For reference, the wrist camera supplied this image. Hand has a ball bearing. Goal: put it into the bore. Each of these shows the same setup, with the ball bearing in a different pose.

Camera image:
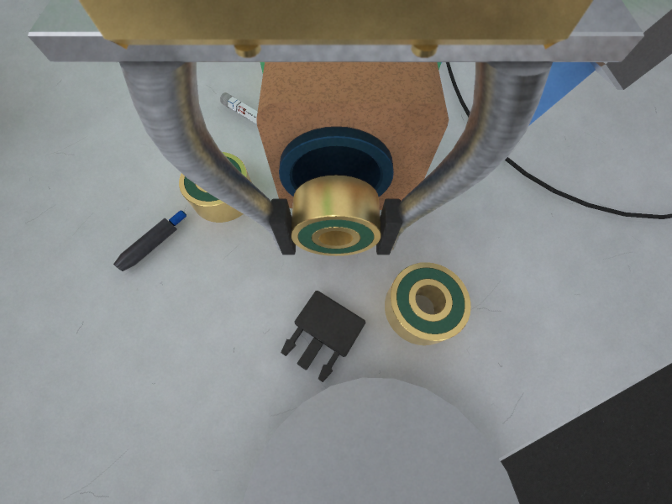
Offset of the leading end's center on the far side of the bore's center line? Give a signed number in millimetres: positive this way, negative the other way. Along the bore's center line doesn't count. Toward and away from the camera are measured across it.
9

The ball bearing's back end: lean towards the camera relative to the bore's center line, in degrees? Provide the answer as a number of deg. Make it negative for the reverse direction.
0

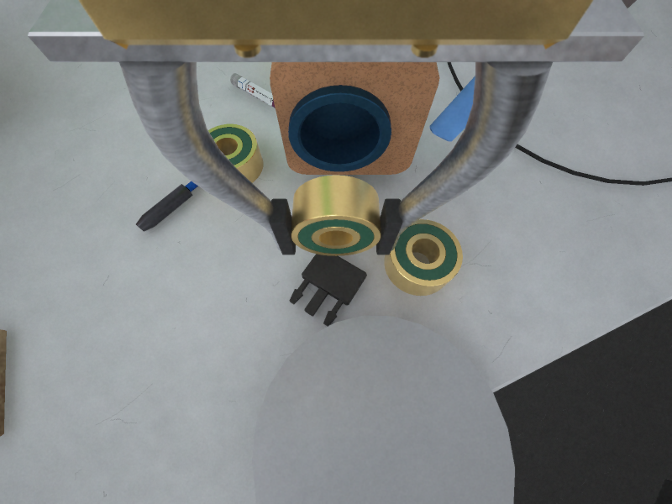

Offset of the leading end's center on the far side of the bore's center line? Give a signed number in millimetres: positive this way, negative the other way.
5

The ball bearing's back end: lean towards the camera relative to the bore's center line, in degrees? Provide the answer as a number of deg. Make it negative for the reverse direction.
0

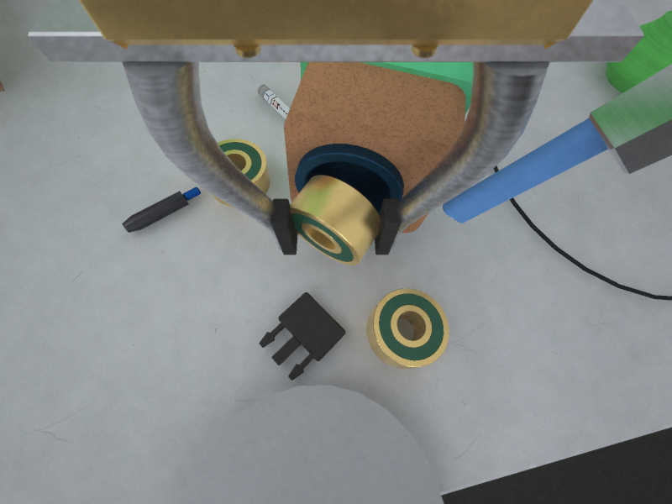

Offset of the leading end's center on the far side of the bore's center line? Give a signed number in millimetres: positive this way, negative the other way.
0

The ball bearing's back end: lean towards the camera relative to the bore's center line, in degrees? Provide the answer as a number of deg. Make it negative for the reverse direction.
-6

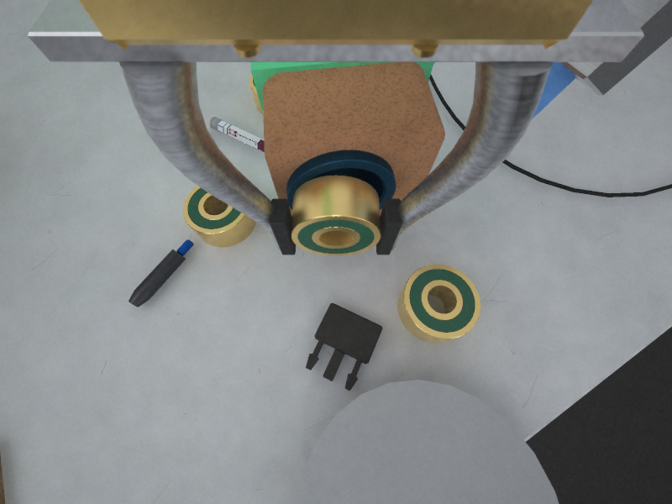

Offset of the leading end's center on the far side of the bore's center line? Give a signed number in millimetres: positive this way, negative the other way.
-1

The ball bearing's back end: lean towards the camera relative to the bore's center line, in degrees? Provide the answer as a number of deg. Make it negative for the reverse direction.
1

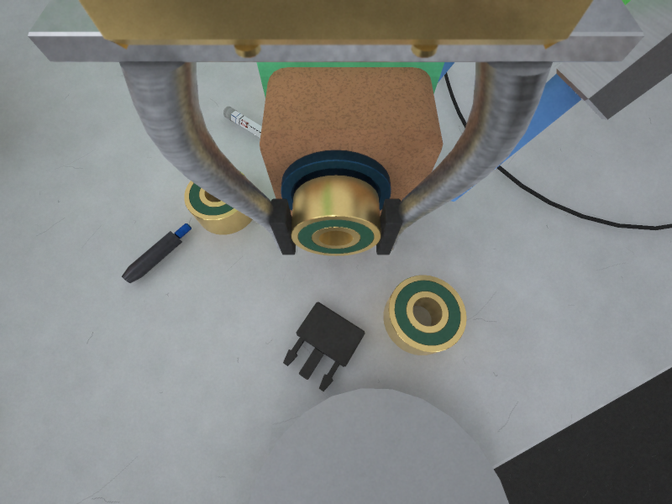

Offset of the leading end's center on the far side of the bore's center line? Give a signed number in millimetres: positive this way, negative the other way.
0

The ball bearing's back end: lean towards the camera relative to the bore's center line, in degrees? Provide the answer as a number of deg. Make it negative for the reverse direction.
0

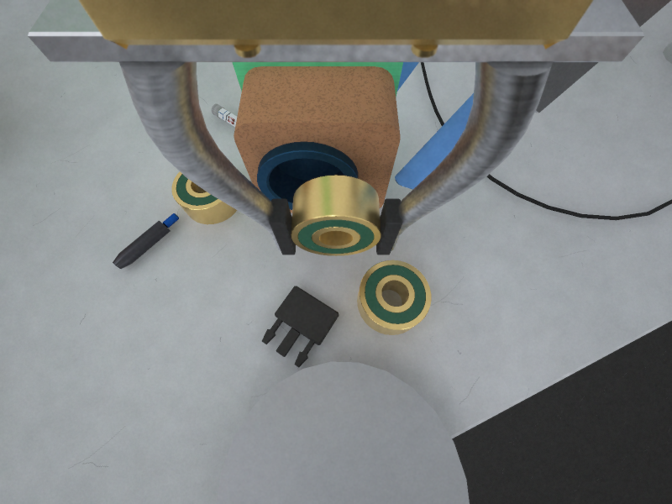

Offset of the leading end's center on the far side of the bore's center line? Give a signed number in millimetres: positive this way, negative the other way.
-9

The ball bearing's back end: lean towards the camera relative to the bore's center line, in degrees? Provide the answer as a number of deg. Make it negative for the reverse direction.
0

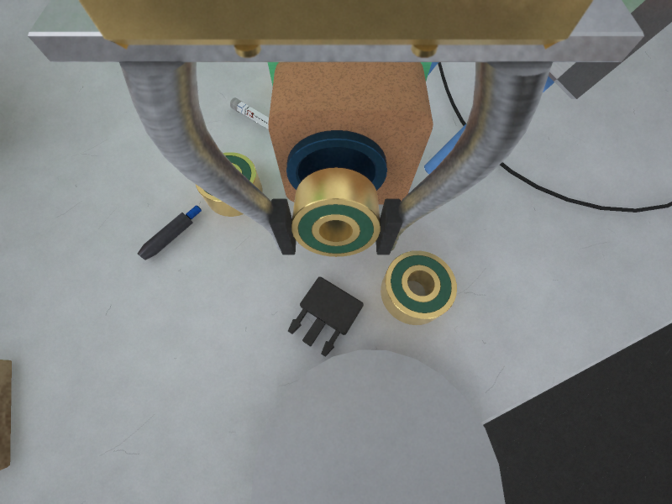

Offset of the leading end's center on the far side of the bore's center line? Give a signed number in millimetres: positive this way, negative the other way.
-3

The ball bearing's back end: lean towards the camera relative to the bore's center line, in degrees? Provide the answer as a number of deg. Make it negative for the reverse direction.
12

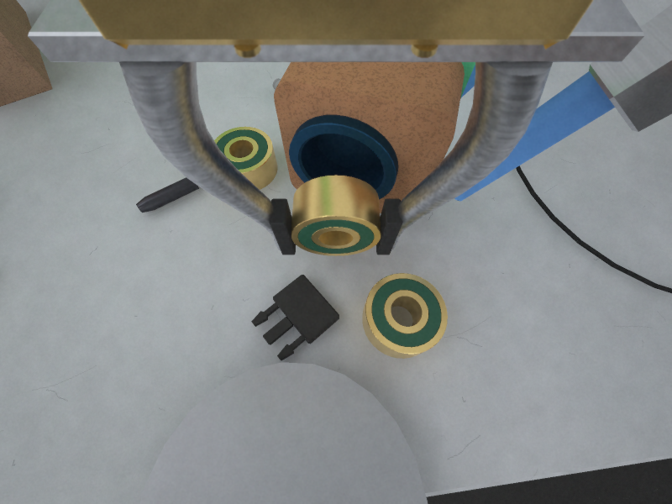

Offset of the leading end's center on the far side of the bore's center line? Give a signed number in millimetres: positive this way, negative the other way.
7
